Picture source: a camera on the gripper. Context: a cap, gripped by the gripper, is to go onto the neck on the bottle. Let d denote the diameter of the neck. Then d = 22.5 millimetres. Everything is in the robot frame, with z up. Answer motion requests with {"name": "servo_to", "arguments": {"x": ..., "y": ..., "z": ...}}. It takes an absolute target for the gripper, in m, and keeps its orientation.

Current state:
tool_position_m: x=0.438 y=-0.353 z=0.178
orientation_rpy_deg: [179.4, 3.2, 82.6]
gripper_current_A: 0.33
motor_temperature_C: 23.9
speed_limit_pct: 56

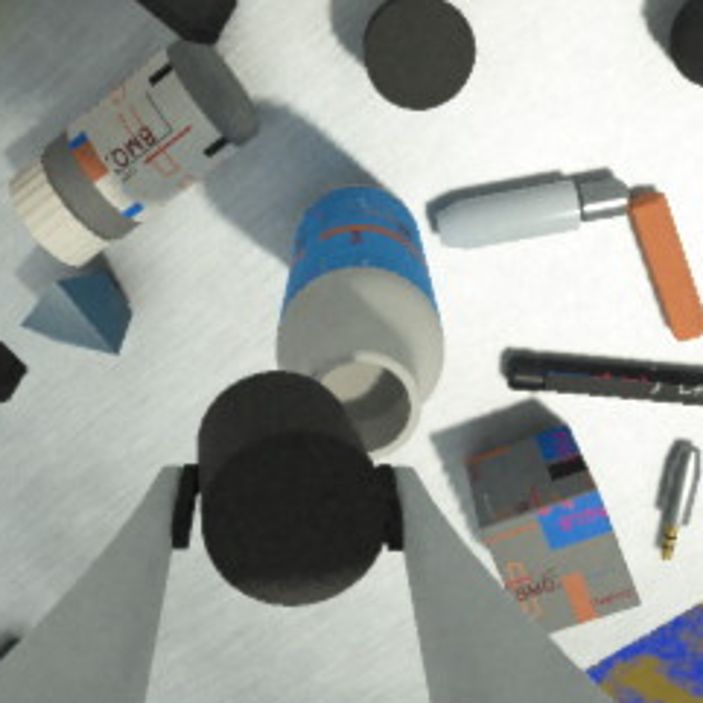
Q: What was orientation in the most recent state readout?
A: [179.4, 3.2, 82.6]
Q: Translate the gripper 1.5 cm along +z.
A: {"name": "servo_to", "arguments": {"x": 0.438, "y": -0.353, "z": 0.193}}
